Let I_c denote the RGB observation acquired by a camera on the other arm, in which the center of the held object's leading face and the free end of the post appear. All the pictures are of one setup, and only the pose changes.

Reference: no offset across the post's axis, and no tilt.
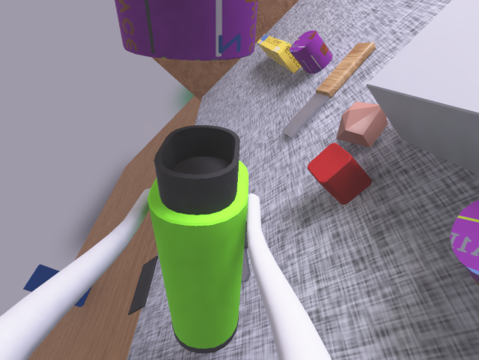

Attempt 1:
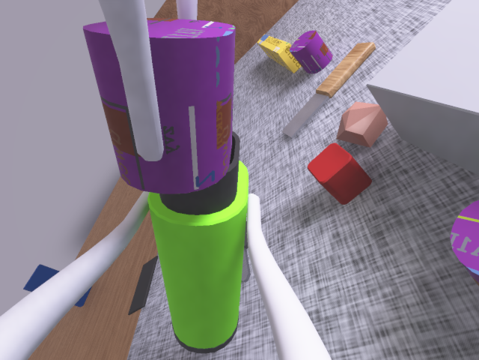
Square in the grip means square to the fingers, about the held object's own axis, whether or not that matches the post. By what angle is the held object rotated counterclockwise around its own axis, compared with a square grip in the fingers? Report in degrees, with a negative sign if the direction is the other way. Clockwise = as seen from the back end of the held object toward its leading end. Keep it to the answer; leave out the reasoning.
0
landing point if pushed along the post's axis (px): [181, 154]
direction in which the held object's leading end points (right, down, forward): [-0.05, 0.82, 0.57]

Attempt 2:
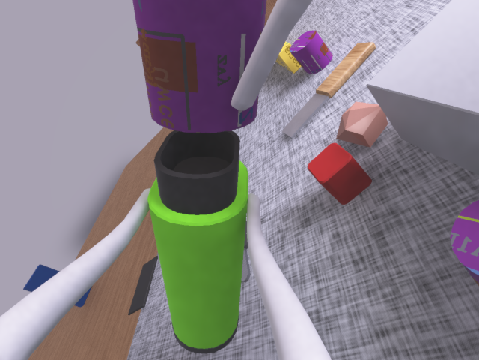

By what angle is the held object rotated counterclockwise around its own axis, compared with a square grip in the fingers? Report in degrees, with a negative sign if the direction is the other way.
-20
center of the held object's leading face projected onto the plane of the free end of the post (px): [204, 141]
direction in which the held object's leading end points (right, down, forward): [-0.05, 0.82, 0.57]

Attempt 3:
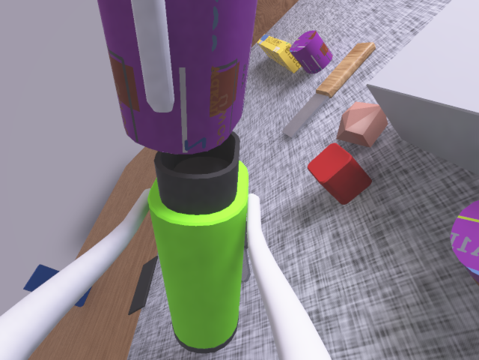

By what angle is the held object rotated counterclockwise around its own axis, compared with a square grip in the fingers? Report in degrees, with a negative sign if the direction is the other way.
-15
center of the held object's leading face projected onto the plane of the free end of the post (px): [190, 143]
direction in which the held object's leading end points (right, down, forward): [-0.12, 0.74, 0.66]

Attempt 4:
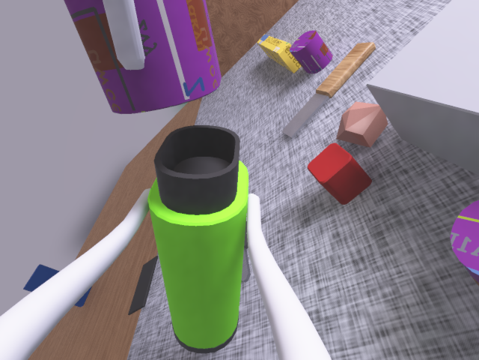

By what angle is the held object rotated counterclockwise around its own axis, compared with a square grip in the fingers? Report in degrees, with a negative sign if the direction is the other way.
0
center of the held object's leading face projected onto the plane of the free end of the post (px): [176, 140]
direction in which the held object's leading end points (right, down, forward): [0.17, 0.85, 0.50]

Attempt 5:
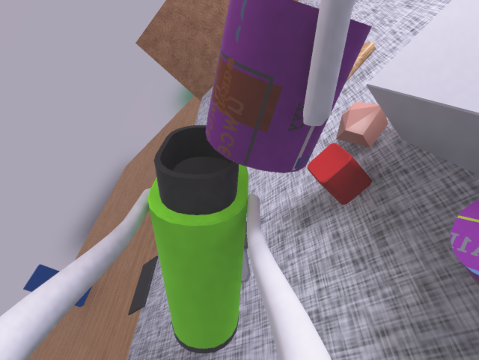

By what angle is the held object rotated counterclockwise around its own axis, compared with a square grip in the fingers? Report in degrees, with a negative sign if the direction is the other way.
-13
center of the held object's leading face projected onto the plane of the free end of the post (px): [254, 153]
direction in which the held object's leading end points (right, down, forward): [-0.25, 0.79, 0.56]

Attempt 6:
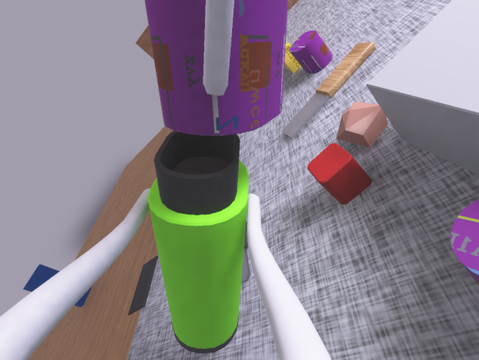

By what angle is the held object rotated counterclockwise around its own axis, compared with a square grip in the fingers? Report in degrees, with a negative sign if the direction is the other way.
-25
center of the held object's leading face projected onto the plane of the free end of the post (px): [225, 144]
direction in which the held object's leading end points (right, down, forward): [0.01, 0.88, 0.47]

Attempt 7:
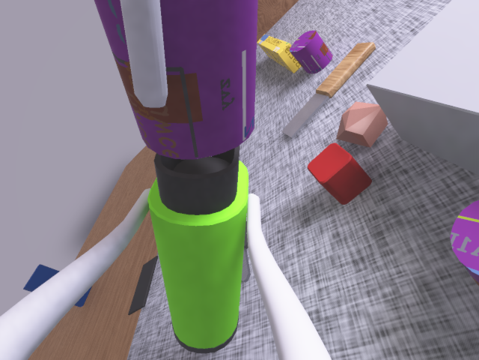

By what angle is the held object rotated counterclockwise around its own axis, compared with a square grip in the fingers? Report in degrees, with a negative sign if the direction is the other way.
26
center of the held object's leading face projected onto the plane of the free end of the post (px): [195, 152]
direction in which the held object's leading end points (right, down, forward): [0.00, 0.70, 0.71]
